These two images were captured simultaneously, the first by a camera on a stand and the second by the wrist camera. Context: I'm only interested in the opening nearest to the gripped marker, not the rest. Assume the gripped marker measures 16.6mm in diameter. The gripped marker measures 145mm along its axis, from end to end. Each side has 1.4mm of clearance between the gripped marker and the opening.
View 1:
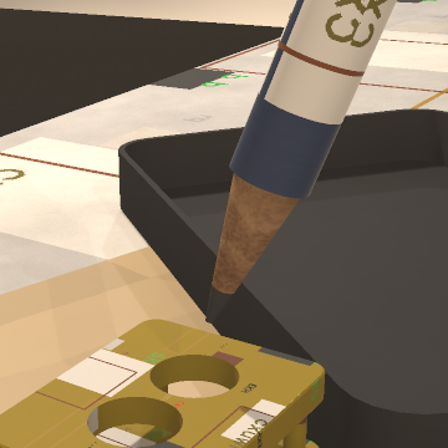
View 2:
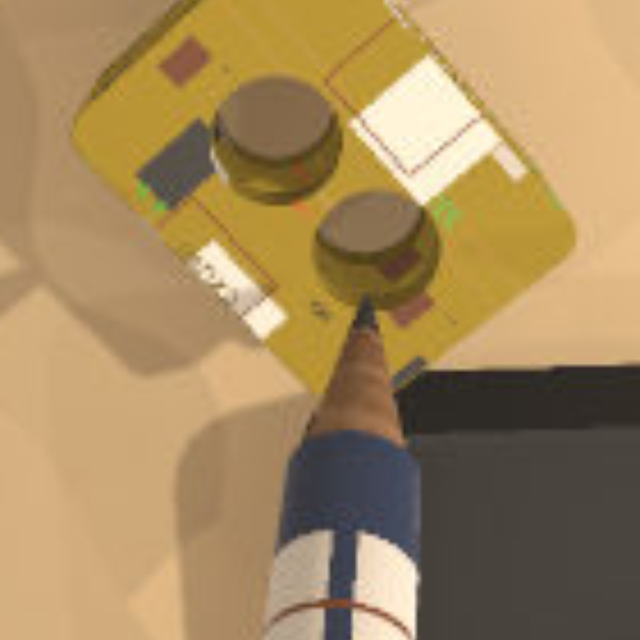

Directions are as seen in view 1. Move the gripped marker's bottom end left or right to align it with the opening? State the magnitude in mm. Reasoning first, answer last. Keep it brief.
Leading end at (209, 321), opening at (194, 375)
Gap along the axis ≈ 13.8 mm
Pushed straight in, it lands at (208, 378)
Its miss has a component of 14.4 px right
Scale that way ≈ 4.66 px/mm
Offset = 14.4 / 4.66 = 3.1 mm
So: left, 3.1 mm
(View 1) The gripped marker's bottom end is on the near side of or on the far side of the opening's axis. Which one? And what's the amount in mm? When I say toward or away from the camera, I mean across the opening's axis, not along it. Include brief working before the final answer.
View 1: leading end at (209, 321), opening at (194, 375)
View 2: leading end at (366, 301), opening at (376, 251)
Let g be the gap along the axis, d the offset away from view 1's camera, and s the offset to the right in view 1
s ≈ 3.1 mm
In view 1 it looks 11.4 mm out along the axis: 0.87 g + 0.49 d = 11.4
In view 2 it looks -2.8 mm across the axis (right is positive): 0.87 d - 0.5 s = -2.8
Solving: g = 13.9 mm, d = -1.4 mm
So: near side, 1.4 mm
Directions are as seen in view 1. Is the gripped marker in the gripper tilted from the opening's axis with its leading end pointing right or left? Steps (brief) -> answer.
Leading end at (209, 321)
50 mm back along its center line: (303, 98)
If it were straight, that would be at (210, 84)
The difference has a component of 93.5 px right
At about 5.4 px/mm, that's 93.5 / 5.4 = 17.3 mm
Its back end leans asin(17.3 / 50) = 20° that way, so its leading end points left
So: left
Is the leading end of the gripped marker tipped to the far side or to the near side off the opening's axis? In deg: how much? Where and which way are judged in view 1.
0 degrees
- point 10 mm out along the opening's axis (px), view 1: (194, 334)
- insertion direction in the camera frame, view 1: [0.06, 0.91, 0.41]
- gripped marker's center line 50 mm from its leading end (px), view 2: (343, 588)
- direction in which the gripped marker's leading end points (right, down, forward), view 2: [0.10, -0.66, 0.74]
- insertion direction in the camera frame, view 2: [0.00, -0.38, 0.93]
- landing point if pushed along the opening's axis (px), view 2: (360, 267)
